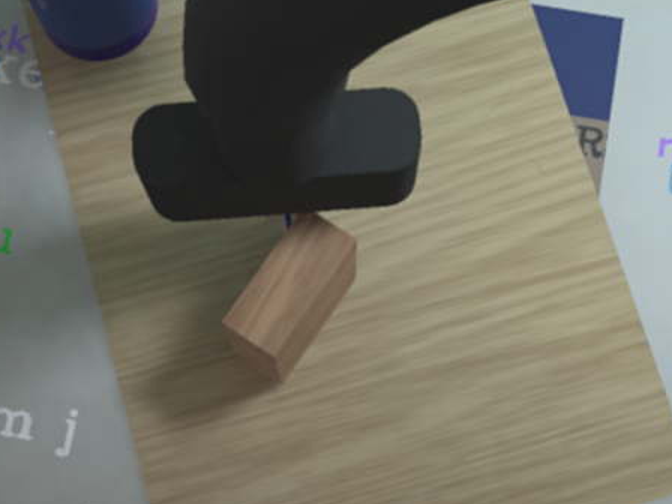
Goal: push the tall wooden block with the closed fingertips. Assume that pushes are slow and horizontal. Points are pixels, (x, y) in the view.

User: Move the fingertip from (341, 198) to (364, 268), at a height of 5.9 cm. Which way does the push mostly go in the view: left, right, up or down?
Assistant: down

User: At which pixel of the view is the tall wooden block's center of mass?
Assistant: (292, 299)

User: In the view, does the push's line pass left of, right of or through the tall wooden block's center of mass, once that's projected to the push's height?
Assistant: Right of it

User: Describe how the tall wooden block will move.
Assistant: It slides, and turns clockwise by about 25° (seen from above).
